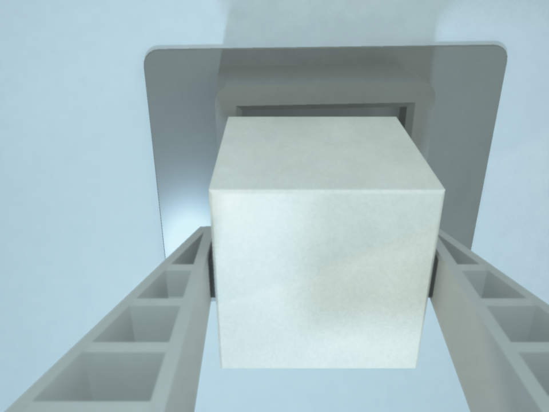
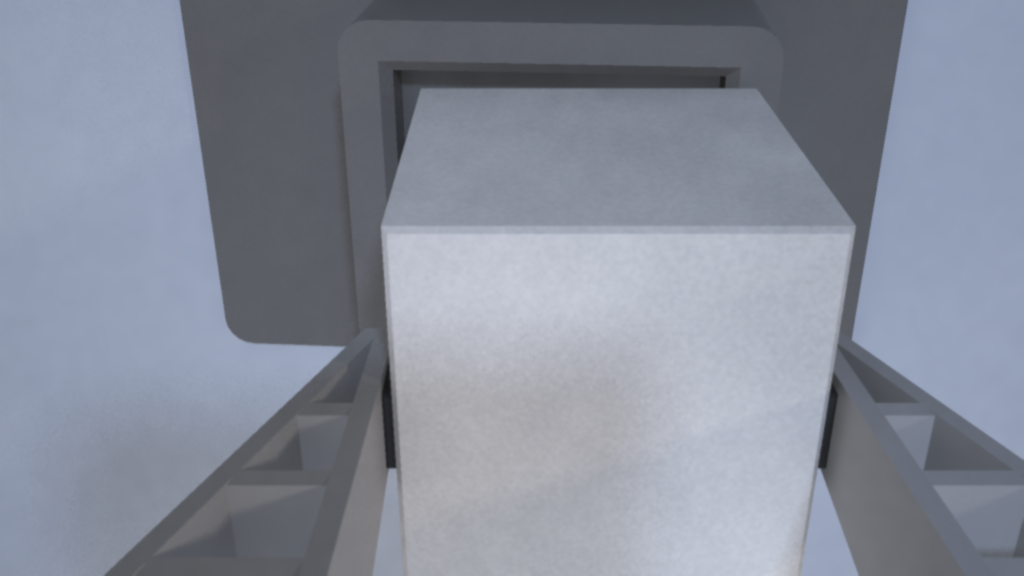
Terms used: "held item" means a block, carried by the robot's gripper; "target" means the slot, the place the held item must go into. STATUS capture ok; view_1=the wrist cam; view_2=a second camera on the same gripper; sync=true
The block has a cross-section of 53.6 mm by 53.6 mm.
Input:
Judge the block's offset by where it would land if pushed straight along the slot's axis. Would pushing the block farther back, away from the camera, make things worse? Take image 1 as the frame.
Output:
No
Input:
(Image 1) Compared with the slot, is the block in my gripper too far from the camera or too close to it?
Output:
It's too close to the camera.
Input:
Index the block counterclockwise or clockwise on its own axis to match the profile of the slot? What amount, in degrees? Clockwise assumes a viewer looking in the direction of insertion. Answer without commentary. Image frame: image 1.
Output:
0°
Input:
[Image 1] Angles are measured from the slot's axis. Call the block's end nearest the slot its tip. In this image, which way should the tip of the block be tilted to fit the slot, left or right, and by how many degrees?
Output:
Left, 4 degrees
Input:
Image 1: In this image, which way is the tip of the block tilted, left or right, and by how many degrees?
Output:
Right, 4 degrees
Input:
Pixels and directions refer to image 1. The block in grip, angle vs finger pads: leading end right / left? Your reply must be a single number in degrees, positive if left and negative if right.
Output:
0
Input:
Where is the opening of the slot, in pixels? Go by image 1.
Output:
(323, 186)
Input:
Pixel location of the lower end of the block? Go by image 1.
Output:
(309, 191)
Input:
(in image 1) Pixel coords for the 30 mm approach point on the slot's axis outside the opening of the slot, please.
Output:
(338, 228)
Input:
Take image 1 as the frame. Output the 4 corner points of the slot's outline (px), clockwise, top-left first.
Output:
(242, 111), (408, 108), (392, 251), (246, 256)
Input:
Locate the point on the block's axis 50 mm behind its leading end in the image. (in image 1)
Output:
(320, 273)
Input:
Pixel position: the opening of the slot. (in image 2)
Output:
(554, 230)
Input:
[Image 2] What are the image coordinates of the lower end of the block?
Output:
(583, 240)
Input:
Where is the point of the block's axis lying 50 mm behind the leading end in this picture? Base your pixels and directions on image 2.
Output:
(605, 397)
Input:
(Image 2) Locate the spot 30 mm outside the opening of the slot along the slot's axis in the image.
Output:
(546, 311)
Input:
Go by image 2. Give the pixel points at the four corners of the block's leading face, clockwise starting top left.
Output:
(425, 91), (750, 91), (722, 370), (437, 370)
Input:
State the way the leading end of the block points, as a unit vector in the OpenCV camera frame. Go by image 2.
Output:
[0.00, -0.45, 0.89]
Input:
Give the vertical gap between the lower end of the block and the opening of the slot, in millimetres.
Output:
4 mm
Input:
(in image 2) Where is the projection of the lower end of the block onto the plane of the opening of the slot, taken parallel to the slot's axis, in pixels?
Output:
(584, 231)
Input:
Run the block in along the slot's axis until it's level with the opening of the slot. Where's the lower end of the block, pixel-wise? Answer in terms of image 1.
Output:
(308, 187)
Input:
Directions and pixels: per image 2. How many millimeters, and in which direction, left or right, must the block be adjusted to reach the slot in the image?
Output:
5 mm, left
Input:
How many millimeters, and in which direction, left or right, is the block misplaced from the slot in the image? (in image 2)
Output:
5 mm, right
